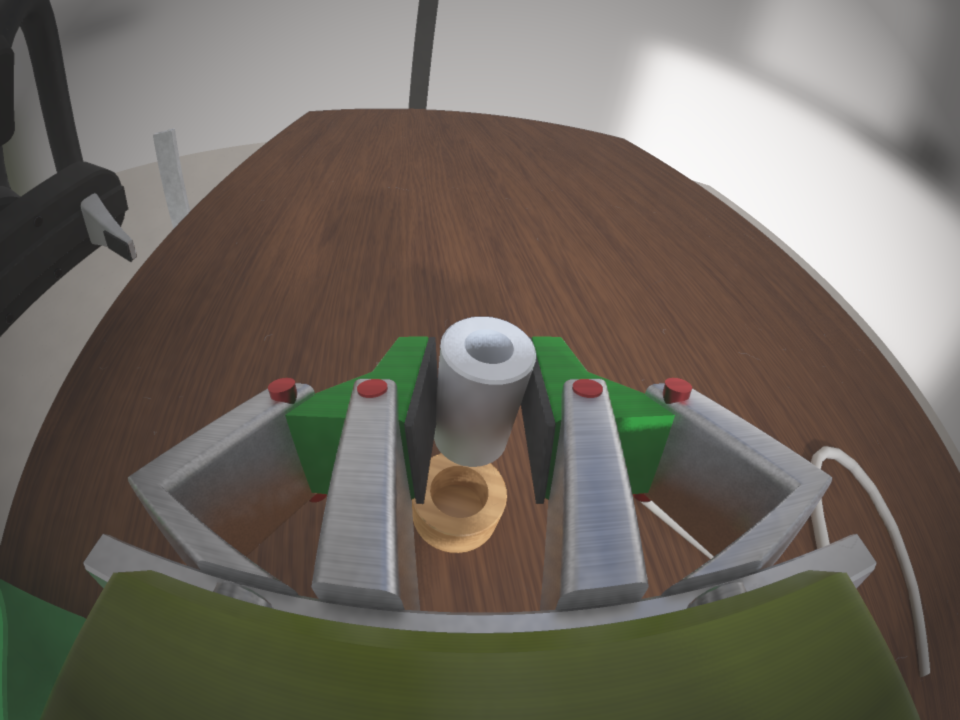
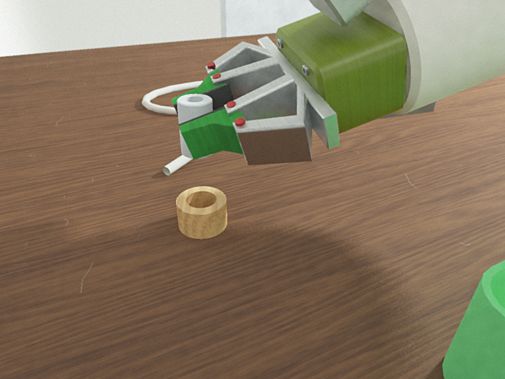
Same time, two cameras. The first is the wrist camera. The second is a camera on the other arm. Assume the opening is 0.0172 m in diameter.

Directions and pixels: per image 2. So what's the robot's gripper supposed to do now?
It's lined up and straight, so guide it straight in.
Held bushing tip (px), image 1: (470, 434)
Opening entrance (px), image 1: (459, 491)
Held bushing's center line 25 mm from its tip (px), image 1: (486, 357)
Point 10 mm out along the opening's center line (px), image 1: (462, 475)
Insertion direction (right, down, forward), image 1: [-0.13, 0.70, 0.70]
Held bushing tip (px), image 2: (197, 151)
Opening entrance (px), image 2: (201, 199)
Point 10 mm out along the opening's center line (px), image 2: (200, 184)
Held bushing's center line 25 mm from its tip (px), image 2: (194, 105)
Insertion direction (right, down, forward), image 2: [-0.01, 0.84, 0.54]
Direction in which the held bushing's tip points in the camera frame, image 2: [-0.02, 0.84, 0.54]
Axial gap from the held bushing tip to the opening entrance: 30.3 mm
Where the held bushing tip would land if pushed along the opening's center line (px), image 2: (201, 199)
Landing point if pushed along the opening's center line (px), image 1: (459, 491)
